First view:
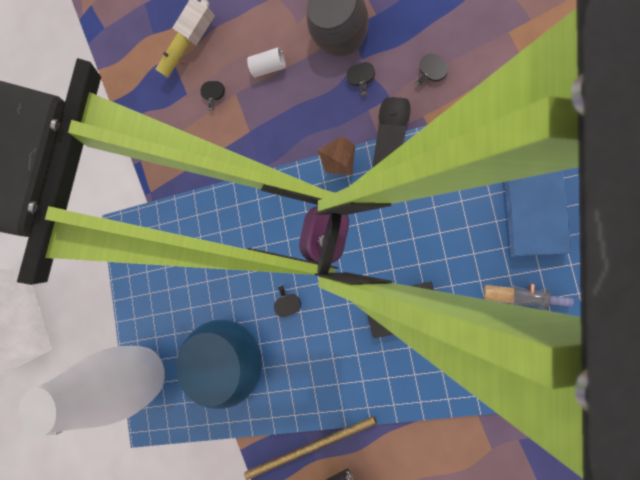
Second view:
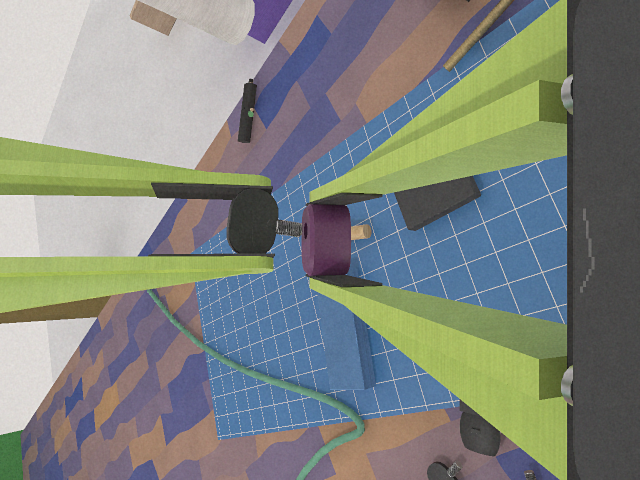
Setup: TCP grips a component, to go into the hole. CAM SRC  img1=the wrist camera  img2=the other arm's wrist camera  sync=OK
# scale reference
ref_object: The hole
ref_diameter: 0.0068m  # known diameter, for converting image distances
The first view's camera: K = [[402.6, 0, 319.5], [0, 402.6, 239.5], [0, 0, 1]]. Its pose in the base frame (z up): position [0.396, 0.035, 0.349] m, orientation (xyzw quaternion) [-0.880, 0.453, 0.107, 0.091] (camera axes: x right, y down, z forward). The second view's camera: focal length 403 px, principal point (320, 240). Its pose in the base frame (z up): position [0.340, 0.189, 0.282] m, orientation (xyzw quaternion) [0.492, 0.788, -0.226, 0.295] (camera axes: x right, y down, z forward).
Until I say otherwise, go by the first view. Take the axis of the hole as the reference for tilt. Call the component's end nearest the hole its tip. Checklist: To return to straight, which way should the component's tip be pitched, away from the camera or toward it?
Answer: The tip should be pitched 13° toward the camera.

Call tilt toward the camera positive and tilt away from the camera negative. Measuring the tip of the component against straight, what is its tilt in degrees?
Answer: -13°

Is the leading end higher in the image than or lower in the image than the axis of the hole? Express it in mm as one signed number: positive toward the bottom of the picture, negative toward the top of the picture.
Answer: -0.3

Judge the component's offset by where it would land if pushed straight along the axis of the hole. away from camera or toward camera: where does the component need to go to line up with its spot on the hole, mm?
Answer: away from camera, 1.8 mm

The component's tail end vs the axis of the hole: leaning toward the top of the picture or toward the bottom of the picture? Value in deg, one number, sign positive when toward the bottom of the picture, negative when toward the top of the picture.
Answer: 5

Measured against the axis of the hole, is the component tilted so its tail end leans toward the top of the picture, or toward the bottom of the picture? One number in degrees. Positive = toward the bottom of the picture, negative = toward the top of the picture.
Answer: 5
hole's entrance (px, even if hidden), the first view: (326, 240)
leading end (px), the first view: (325, 240)
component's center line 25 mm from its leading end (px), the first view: (330, 245)
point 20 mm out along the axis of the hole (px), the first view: (341, 240)
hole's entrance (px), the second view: (305, 230)
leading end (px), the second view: (299, 230)
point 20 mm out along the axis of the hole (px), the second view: (255, 230)
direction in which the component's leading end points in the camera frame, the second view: [0.89, 0.13, 0.43]
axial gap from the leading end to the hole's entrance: 2.7 mm
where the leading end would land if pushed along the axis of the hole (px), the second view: (306, 230)
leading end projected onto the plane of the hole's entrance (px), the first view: (323, 240)

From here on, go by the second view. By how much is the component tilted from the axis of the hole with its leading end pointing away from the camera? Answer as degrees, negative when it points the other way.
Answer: 11

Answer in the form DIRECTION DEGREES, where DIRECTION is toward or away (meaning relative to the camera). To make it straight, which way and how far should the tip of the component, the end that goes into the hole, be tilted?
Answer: toward 11
